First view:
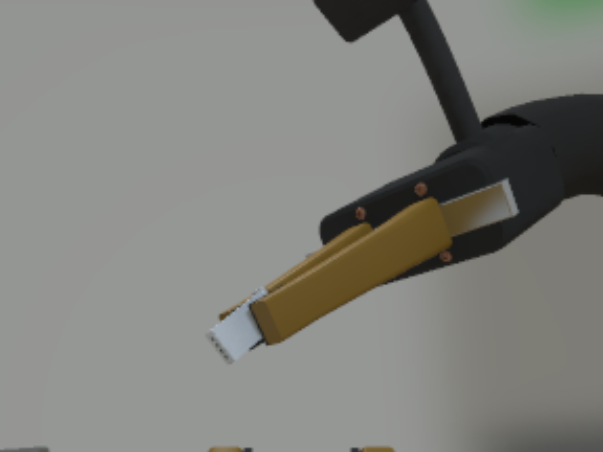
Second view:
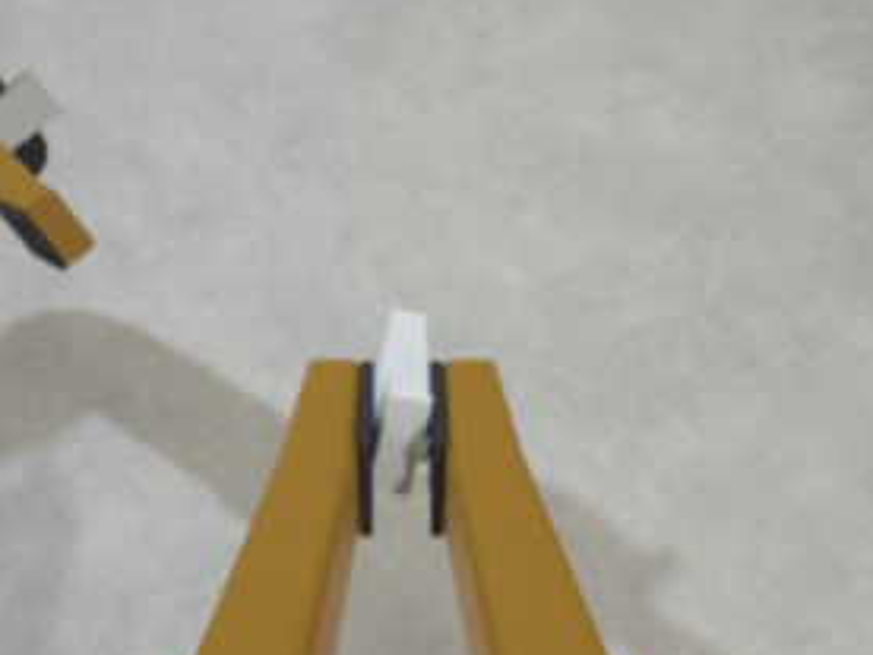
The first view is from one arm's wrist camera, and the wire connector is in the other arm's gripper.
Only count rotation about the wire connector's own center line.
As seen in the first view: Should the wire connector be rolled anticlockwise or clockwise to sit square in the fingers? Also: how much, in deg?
12° clockwise
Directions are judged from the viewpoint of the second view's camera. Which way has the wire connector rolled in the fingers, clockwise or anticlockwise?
Clockwise
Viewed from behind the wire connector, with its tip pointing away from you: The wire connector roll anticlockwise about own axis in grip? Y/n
No
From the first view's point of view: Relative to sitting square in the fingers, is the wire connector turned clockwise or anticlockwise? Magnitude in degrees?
12° anticlockwise
